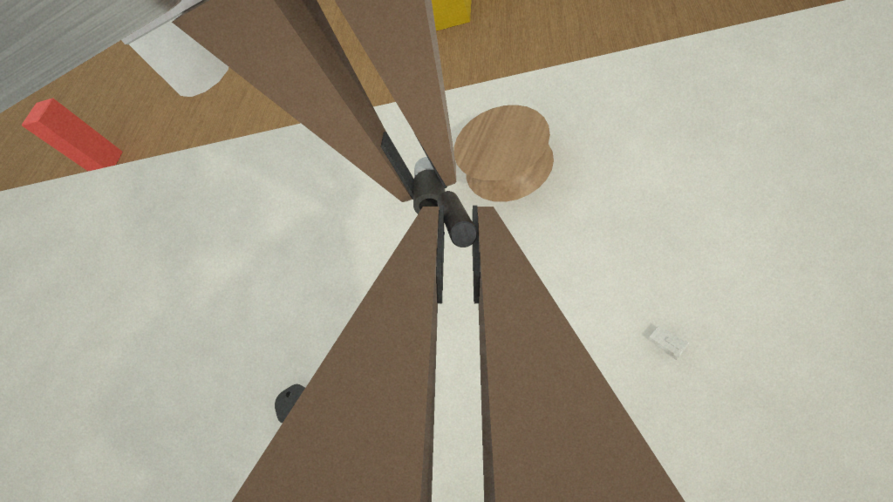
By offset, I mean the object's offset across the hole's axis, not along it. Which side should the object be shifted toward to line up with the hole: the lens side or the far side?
the far side

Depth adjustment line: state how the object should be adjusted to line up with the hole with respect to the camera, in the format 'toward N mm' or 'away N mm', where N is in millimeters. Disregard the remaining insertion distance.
away 23.7 mm

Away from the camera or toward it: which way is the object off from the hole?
toward

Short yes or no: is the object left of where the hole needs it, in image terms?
No

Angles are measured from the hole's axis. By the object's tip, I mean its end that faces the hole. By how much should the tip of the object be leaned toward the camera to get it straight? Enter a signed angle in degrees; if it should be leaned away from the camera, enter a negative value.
28°

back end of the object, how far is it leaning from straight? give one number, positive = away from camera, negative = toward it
-28°

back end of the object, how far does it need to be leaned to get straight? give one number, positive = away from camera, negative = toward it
+28°

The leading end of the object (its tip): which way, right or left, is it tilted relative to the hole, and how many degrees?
Left, 5°
